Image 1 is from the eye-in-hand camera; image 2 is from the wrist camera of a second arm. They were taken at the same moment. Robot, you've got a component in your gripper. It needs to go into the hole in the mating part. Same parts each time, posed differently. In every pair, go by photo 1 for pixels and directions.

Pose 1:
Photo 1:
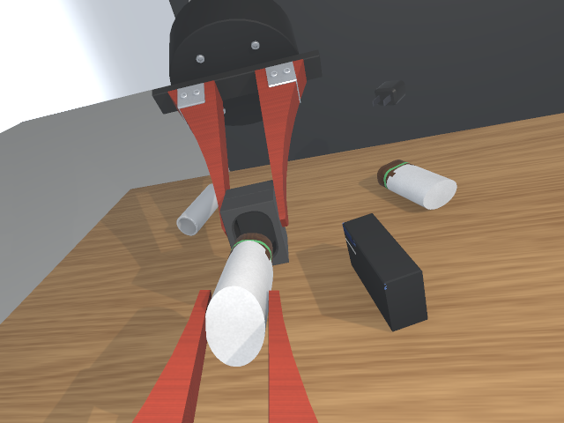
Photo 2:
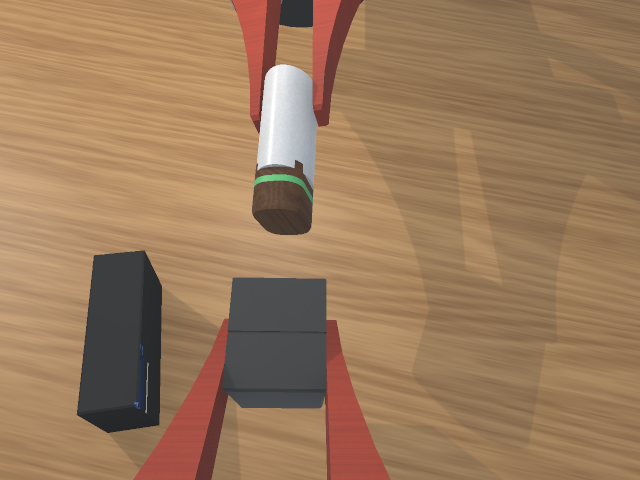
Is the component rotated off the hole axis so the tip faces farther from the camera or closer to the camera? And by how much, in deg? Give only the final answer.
6° farther

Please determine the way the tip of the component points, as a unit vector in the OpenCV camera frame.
[0.04, -0.29, 0.96]

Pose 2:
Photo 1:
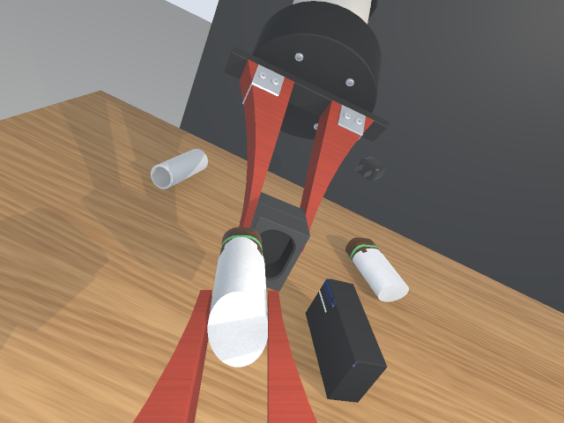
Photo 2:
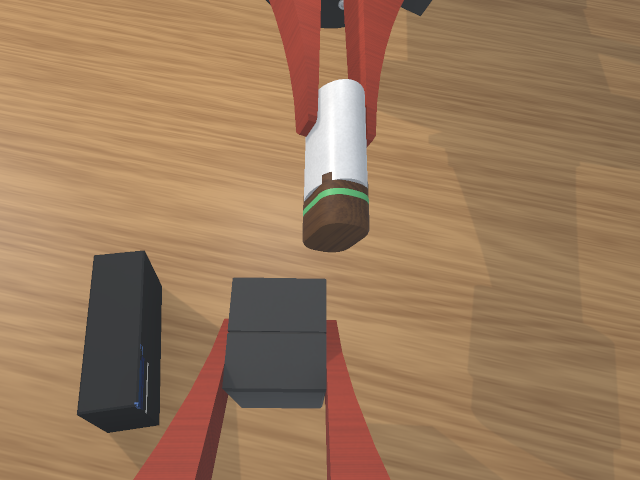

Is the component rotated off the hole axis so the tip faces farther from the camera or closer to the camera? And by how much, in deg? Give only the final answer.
4° farther

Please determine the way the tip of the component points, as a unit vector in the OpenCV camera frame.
[-0.07, -0.37, 0.93]

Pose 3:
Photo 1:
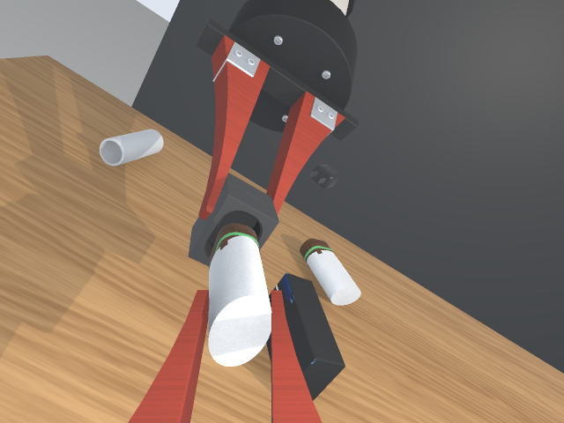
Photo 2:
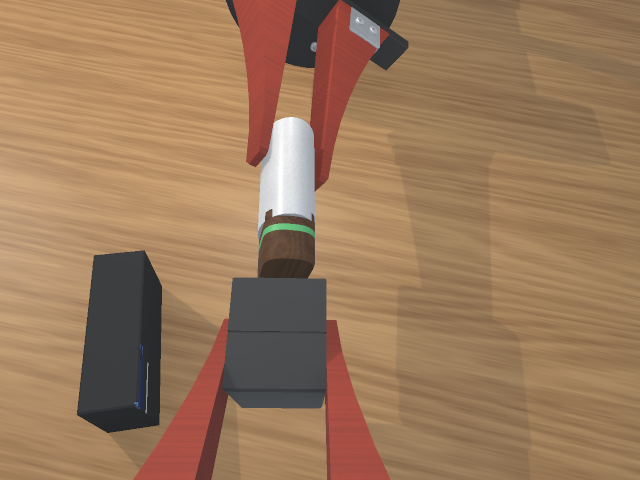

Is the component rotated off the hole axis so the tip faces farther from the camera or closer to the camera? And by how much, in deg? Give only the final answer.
1° closer

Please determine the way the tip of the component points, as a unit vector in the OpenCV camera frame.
[-0.15, -0.42, 0.90]

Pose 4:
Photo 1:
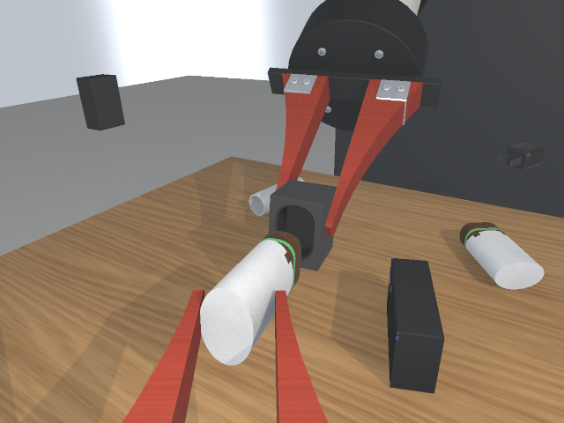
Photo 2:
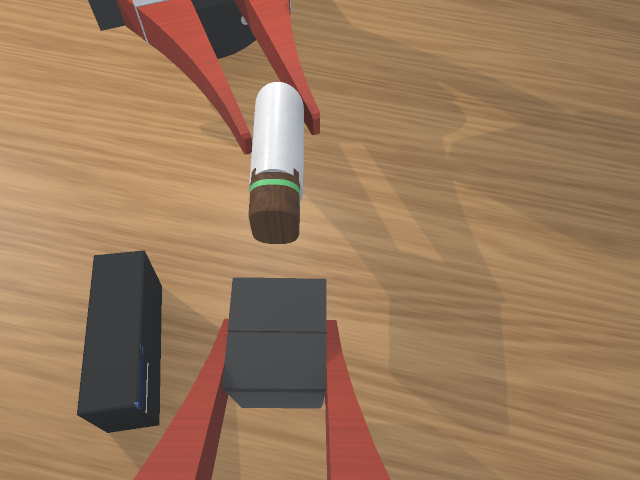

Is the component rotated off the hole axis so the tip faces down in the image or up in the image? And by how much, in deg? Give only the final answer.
0°

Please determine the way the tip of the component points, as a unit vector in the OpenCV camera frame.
[0.34, -0.32, 0.88]

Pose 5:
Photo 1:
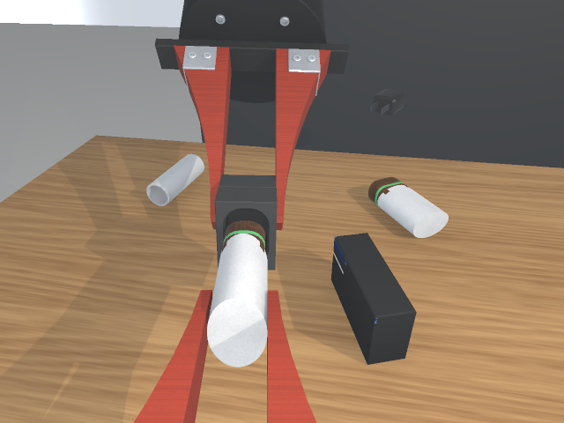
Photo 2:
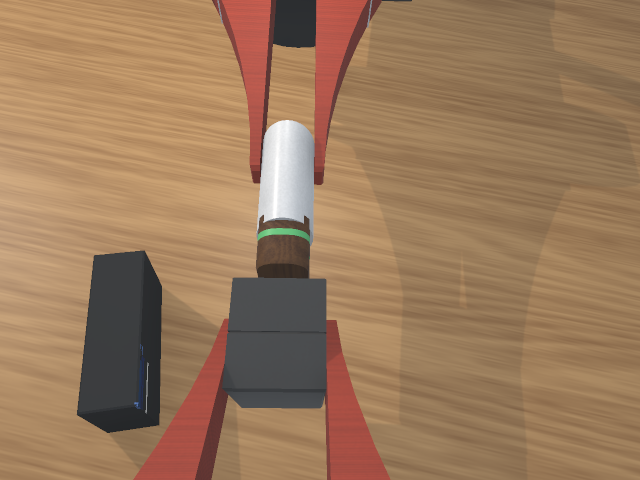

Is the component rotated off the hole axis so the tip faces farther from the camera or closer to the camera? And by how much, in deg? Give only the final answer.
0°

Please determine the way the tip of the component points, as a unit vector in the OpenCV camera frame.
[-0.03, -0.45, 0.89]

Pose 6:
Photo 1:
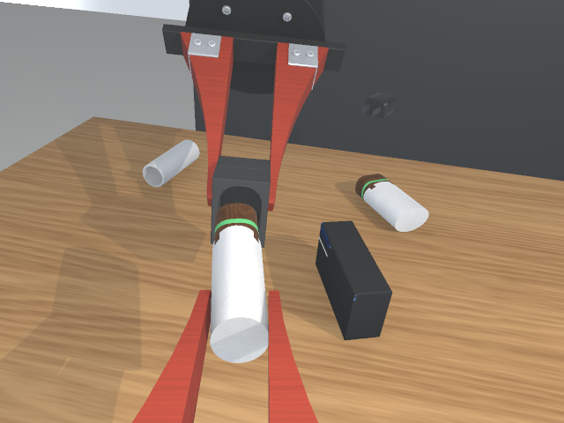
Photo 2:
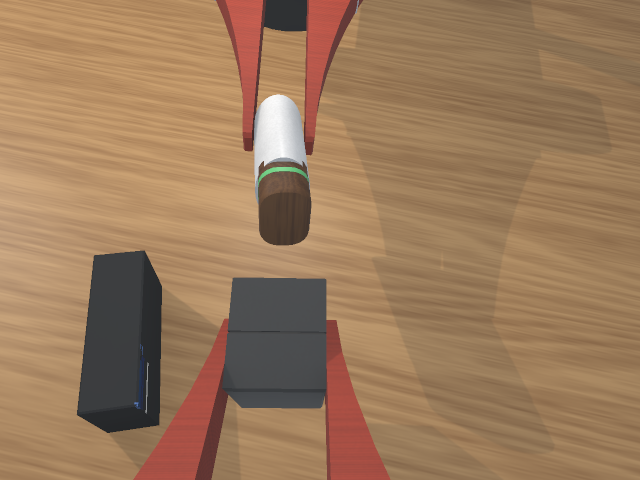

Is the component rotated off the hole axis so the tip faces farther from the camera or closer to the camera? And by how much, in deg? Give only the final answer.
16° closer

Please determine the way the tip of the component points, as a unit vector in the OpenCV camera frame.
[-0.10, -0.69, 0.72]
